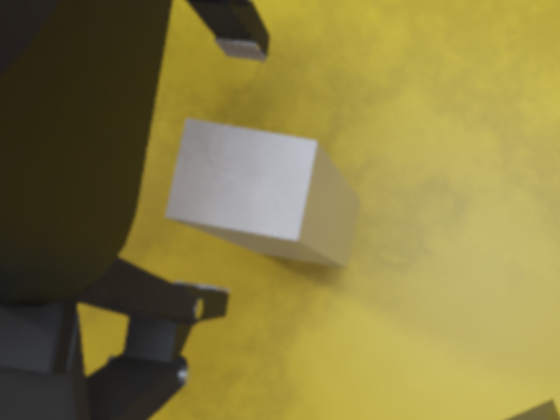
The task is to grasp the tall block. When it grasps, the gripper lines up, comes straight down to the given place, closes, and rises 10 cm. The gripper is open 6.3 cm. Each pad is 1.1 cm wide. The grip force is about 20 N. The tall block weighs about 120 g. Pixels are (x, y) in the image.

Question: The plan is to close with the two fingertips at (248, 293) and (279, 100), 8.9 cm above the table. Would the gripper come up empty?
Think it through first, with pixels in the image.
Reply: Way in: clear.
The fingers overlap it by 3.3 cm from their tips.
Width at the pads: 2.9 cm
Once gripped, the pads press on it head-on.
Weight: about 120 g
Center of mass: (281, 206), 0.1 cm horizontally from the middle of where it's gripped
The pads can hold that.
Answer: No.
